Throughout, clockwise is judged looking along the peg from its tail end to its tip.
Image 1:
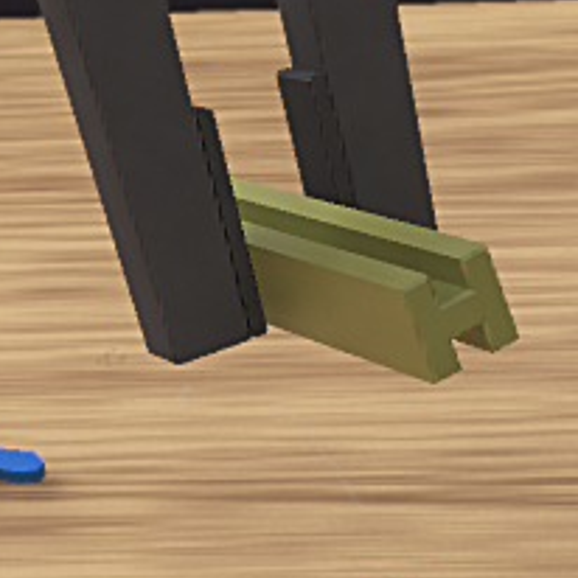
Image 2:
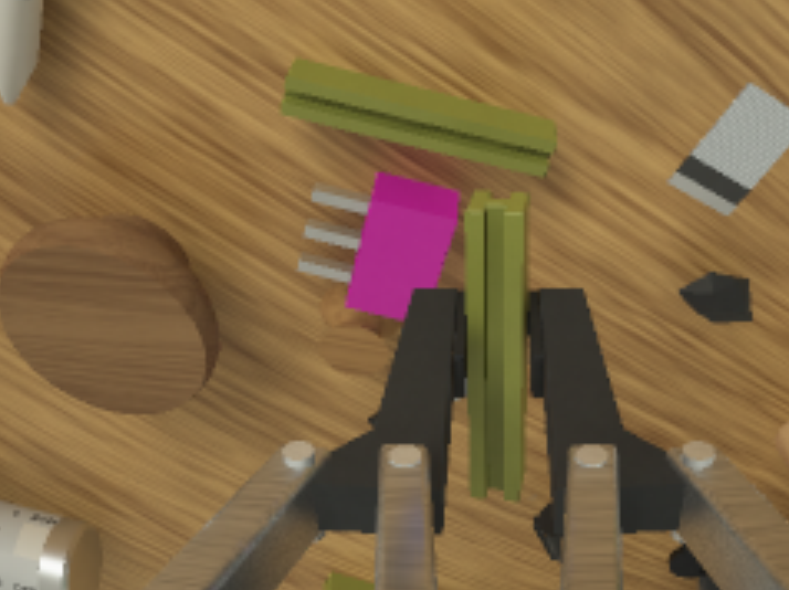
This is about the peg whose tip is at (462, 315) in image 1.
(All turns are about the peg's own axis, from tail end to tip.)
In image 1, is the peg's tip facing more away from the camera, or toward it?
Toward
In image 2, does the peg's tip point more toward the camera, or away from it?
Away
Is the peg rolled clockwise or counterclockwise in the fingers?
Clockwise
